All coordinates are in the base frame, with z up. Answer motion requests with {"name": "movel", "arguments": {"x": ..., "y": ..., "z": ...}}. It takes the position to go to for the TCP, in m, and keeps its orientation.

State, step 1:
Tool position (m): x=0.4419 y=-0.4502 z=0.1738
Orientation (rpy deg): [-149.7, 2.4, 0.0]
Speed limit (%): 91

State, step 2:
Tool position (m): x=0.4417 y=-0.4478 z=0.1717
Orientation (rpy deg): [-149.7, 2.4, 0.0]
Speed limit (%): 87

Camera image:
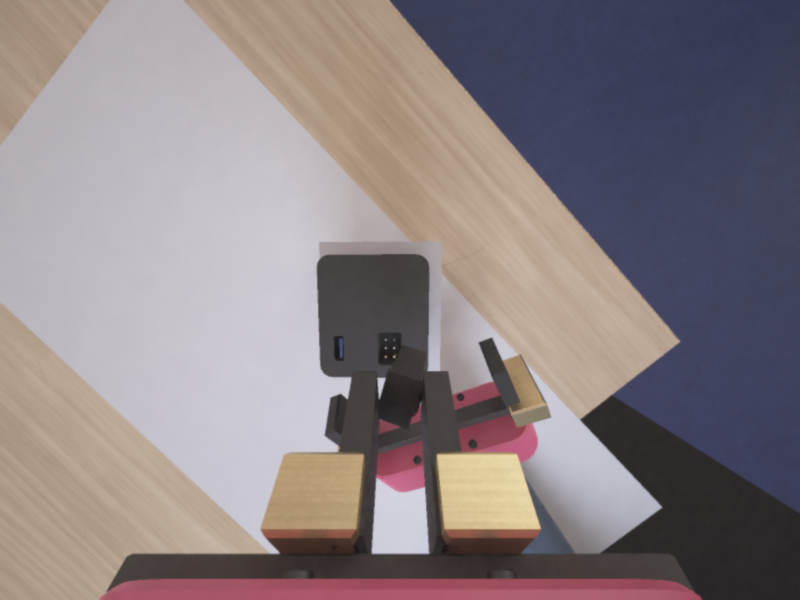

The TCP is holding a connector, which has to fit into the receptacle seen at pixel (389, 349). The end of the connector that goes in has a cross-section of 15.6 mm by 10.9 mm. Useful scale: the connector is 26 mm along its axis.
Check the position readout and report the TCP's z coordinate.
0.1717 m

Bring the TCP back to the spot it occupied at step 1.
{"name": "movel", "arguments": {"x": 0.4419, "y": -0.4502, "z": 0.1738}}

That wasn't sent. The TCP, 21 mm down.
{"name": "movel", "arguments": {"x": 0.4417, "y": -0.4478, "z": 0.1507}}
